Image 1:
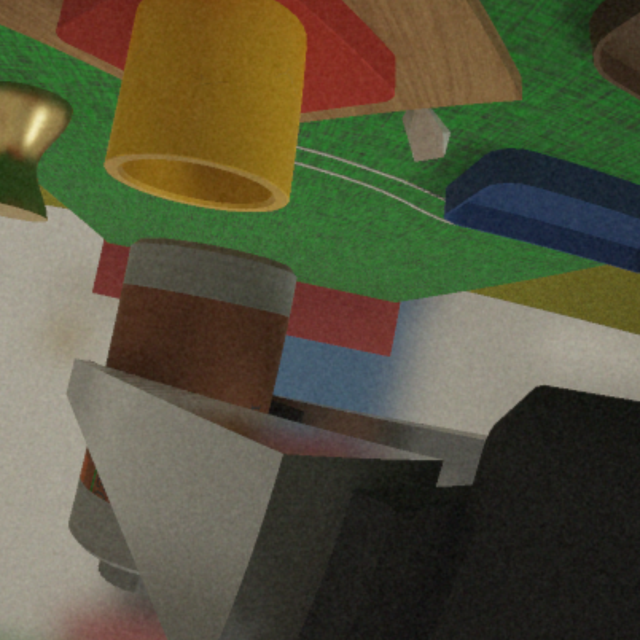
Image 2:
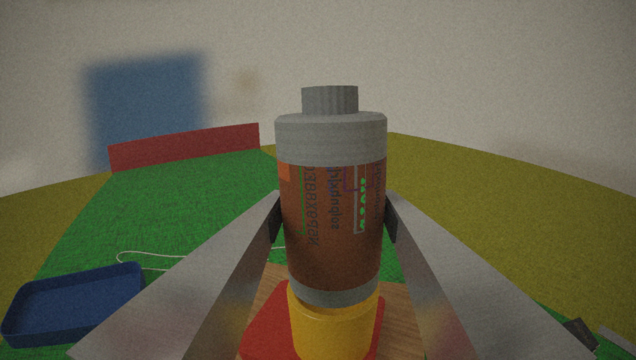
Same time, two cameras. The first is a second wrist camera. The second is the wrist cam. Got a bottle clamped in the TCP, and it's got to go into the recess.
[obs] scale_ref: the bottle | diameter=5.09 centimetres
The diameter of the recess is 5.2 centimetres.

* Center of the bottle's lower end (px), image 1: (214, 255)
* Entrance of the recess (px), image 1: (195, 186)
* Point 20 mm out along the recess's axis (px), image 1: (184, 243)
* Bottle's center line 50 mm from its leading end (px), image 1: (179, 419)
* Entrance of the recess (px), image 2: (333, 287)
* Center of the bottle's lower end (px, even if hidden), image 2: (334, 279)
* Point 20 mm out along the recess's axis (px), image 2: (333, 264)
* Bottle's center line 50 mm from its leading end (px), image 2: (332, 199)
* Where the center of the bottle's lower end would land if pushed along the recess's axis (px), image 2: (333, 308)
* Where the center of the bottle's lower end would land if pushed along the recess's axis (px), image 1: (229, 177)
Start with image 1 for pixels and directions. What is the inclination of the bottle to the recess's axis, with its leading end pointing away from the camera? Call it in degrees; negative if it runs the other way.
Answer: -1
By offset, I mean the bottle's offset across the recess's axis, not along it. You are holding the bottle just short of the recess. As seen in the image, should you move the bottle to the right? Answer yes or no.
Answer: No
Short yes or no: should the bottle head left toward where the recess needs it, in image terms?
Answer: Yes
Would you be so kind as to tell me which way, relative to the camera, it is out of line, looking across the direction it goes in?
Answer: Toward the camera
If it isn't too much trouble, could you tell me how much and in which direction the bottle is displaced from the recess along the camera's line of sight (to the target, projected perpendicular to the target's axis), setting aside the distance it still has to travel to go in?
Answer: 19.0 mm toward the camera
